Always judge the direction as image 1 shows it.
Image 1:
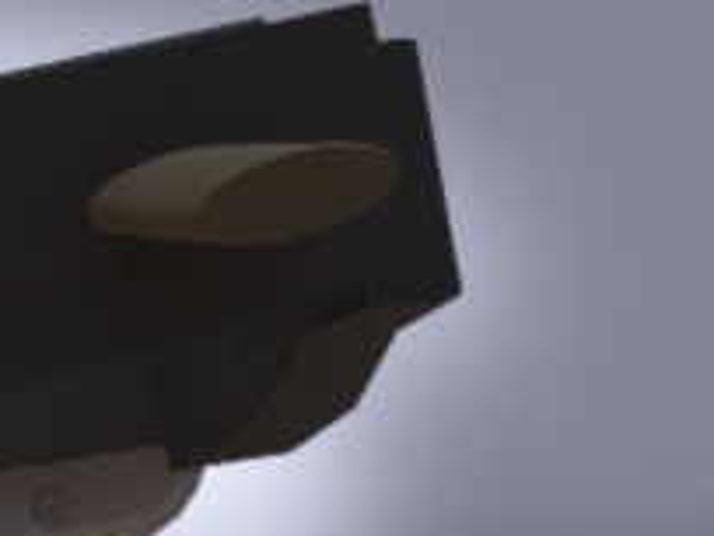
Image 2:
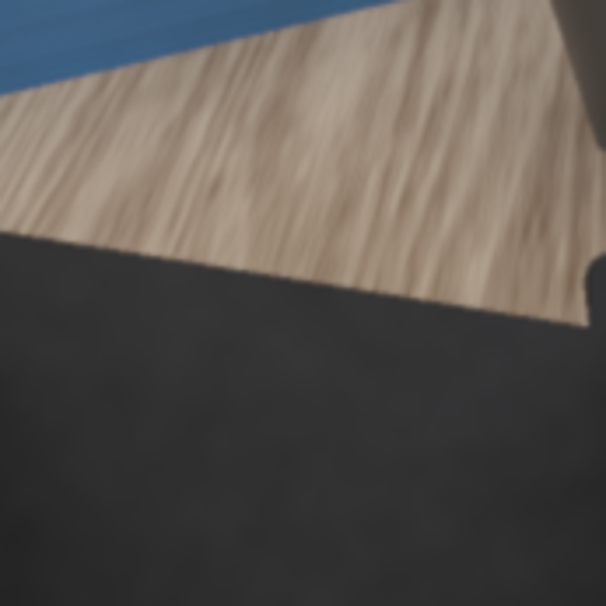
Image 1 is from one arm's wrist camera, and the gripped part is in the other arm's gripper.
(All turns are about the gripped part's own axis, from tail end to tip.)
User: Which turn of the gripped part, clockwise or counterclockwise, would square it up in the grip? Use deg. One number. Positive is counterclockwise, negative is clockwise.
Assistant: -9
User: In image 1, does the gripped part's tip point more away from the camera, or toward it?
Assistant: toward
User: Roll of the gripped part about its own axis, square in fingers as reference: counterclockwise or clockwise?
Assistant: counterclockwise
